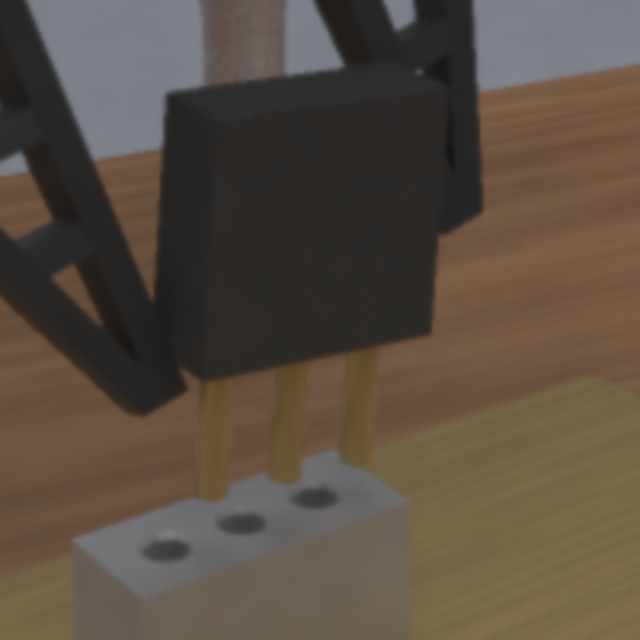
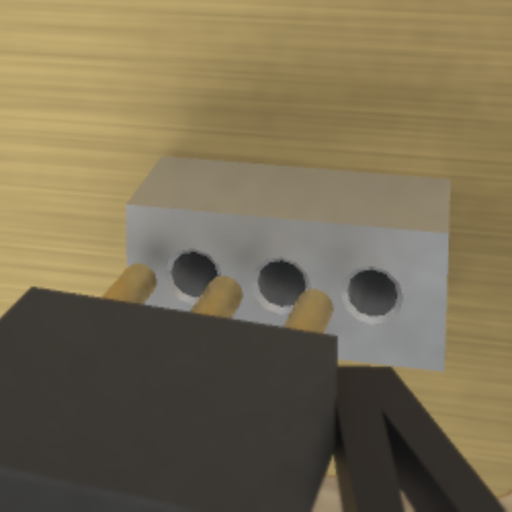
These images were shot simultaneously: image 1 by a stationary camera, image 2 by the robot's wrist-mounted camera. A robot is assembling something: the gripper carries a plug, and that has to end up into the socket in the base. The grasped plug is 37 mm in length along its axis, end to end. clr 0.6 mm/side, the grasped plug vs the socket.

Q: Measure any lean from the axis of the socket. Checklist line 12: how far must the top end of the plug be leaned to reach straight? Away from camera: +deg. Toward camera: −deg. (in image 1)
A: -4°
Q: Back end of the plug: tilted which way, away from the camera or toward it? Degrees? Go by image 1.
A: Away from the camera, 4°
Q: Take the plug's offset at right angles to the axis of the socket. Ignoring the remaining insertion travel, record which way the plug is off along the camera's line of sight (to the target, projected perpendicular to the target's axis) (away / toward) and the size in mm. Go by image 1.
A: Away, 2.2 mm
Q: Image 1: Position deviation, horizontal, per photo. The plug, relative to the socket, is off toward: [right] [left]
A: Right
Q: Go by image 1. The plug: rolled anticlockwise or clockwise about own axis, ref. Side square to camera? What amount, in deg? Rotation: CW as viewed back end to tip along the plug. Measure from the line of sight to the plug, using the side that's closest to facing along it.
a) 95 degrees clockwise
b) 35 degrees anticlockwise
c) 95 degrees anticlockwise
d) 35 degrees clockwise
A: b
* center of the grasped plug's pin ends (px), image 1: (284, 476)
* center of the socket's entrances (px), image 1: (242, 520)
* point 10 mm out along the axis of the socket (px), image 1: (241, 419)
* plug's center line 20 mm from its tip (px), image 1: (297, 270)
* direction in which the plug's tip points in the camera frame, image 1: [-0.07, 0.99, 0.14]
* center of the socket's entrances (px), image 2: (281, 285)
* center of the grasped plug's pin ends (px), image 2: (225, 292)
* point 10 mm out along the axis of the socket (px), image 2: (263, 336)
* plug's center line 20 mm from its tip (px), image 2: (149, 406)
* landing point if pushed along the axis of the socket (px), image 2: (231, 278)
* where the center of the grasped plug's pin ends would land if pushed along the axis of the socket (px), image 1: (284, 506)
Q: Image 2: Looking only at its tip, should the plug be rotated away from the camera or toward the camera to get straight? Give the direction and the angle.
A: Away from the camera, 3°
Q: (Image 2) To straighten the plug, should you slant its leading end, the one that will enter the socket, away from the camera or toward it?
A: away
